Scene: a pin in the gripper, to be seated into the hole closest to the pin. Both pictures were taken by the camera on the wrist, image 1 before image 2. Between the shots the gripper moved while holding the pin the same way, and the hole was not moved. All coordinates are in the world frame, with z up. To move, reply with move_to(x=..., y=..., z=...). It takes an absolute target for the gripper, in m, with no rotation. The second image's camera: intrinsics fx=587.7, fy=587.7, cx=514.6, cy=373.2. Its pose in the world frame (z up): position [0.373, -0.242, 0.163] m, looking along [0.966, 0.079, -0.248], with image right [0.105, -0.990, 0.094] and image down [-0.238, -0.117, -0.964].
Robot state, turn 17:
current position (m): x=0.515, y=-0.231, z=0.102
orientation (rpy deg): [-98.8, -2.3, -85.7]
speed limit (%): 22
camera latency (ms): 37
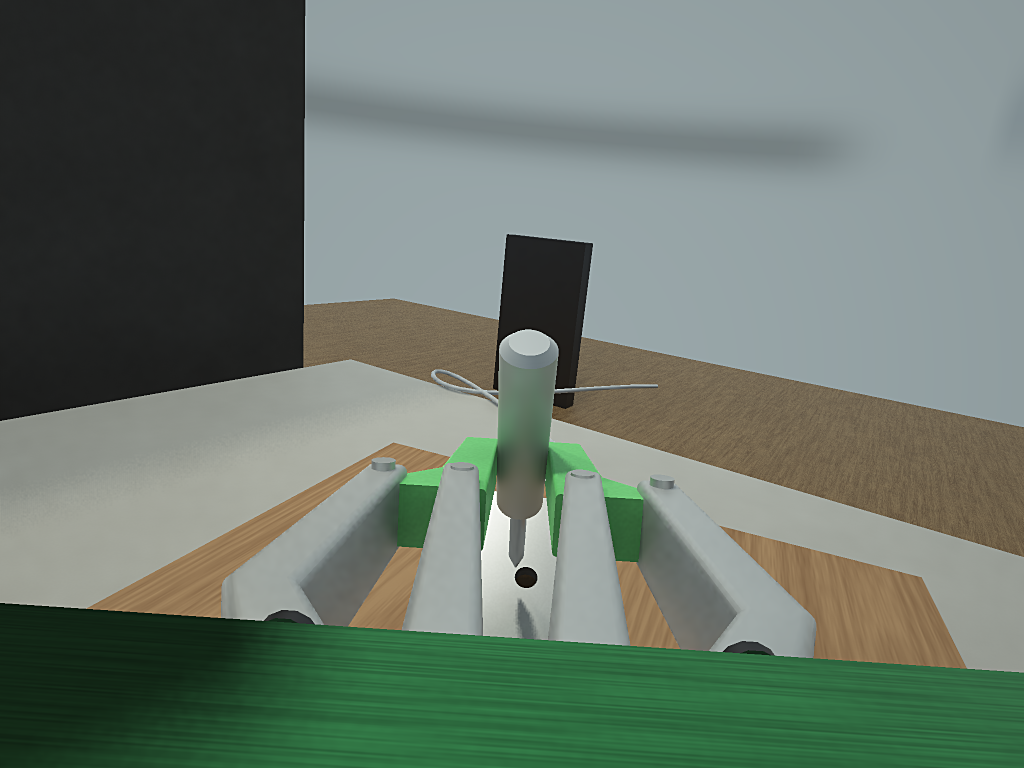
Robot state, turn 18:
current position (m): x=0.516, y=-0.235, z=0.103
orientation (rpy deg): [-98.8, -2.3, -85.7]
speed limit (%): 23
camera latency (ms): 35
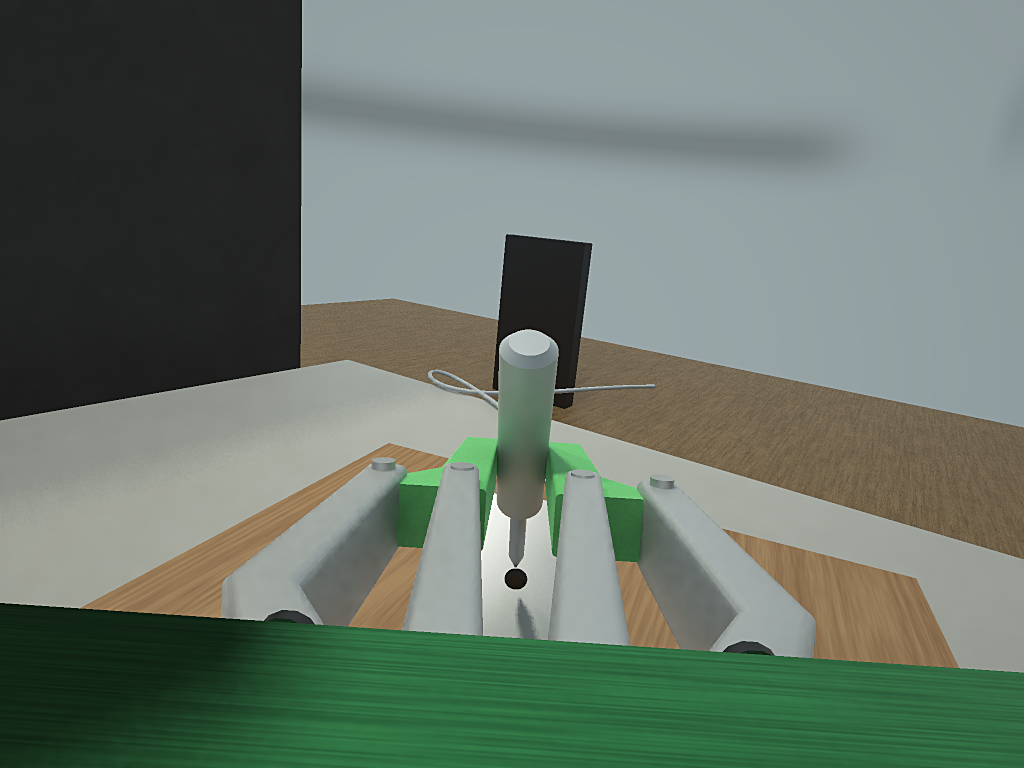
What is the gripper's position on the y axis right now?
-0.235 m

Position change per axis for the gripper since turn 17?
x=0.001, y=-0.004, z=0.001

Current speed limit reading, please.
23%

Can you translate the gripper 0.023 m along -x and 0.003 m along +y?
move_to(x=0.493, y=-0.232, z=0.103)

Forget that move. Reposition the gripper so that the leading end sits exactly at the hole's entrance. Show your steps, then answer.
Now at x=0.516, y=-0.235, z=0.103
Move by x=0.004, y=0.000, z=-0.007
x: 0.516 + 0.004 = 0.520
y: -0.235 + 0.000 = -0.235
z: 0.103 - 0.007 = 0.096
Answer: move_to(x=0.520, y=-0.235, z=0.096)
